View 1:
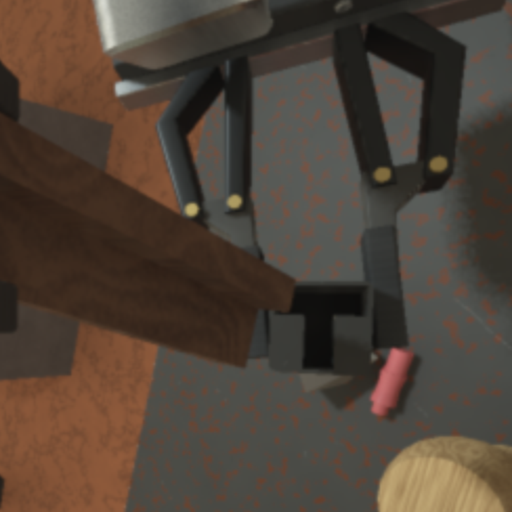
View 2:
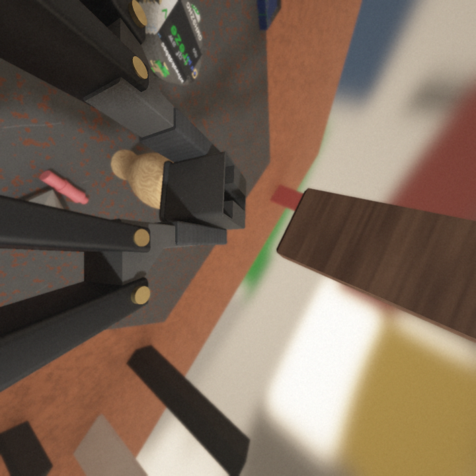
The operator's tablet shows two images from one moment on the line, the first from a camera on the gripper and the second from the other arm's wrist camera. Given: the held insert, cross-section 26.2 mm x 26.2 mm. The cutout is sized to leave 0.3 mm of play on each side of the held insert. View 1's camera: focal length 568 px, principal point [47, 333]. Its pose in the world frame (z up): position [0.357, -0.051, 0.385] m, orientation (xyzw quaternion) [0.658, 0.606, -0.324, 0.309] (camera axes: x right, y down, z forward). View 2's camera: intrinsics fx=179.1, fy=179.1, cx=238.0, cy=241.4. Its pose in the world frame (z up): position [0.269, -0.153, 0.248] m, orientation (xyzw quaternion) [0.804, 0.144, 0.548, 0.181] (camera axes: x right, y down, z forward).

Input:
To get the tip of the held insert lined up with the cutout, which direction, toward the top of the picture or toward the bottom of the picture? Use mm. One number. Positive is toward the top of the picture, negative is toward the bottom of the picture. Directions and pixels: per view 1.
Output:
-0.8
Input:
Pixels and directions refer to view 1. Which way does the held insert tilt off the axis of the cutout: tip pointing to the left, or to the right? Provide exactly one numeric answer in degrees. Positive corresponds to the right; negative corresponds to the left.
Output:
23.1
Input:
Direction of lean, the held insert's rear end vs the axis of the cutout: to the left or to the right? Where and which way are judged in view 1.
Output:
left
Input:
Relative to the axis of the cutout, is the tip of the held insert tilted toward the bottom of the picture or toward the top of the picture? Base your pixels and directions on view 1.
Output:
down
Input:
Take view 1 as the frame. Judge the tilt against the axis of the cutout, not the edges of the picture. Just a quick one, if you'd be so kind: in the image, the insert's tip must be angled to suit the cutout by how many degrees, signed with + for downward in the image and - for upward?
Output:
-10.4°
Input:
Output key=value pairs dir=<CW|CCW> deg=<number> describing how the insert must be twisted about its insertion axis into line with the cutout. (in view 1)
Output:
dir=CCW deg=7.4
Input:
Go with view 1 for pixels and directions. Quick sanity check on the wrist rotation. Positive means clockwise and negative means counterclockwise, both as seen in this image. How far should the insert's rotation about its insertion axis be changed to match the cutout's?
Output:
-7.4°
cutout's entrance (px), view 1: [319, 327]
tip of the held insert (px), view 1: [244, 322]
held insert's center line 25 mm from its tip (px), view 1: [194, 302]
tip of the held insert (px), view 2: [295, 230]
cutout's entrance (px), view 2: [236, 194]
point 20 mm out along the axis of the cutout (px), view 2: [277, 189]
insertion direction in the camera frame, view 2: [-0.93, 0.02, 0.36]
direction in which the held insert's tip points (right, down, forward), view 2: [-0.77, -0.35, 0.53]
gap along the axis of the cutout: 27.8 mm
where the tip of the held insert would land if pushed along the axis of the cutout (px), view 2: [235, 233]
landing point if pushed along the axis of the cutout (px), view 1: [254, 325]
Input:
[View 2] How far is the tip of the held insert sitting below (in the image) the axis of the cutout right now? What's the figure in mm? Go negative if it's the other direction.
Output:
18.6
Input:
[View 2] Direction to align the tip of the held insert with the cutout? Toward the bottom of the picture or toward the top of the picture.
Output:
up
